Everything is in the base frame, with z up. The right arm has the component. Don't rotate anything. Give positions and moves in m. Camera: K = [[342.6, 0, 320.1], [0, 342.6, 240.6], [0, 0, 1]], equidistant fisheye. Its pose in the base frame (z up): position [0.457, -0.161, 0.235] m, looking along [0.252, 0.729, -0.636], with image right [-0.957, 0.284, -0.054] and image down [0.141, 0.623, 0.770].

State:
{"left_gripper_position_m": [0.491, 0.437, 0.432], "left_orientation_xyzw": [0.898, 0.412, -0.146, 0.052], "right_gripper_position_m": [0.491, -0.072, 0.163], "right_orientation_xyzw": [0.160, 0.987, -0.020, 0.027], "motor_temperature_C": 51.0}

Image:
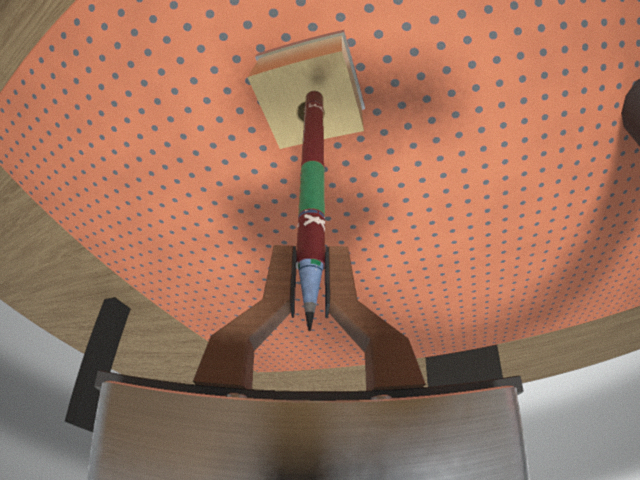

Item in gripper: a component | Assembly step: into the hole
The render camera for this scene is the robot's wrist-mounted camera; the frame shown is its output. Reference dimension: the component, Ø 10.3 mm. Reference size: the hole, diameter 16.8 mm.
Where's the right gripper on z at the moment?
0.163 m

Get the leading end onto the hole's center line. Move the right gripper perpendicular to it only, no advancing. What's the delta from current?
[0.009, 0.016, 0.000]

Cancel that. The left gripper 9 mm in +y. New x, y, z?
[0.491, 0.446, 0.432]
